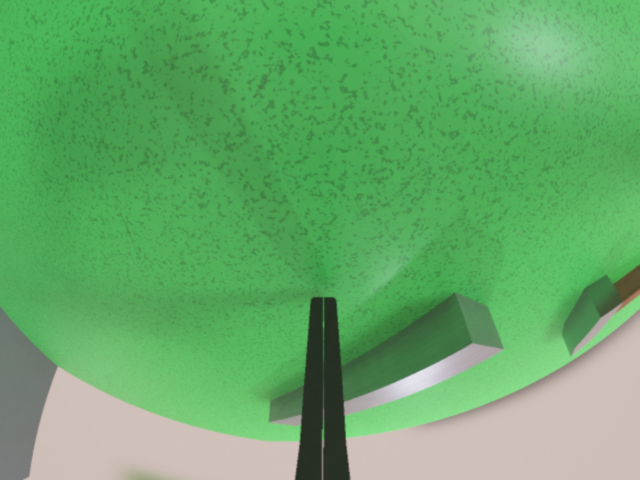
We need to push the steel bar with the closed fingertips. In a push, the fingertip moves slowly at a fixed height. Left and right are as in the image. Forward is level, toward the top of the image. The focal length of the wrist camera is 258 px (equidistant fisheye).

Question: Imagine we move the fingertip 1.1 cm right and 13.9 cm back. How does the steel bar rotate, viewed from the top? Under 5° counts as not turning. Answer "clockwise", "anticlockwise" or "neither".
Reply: neither
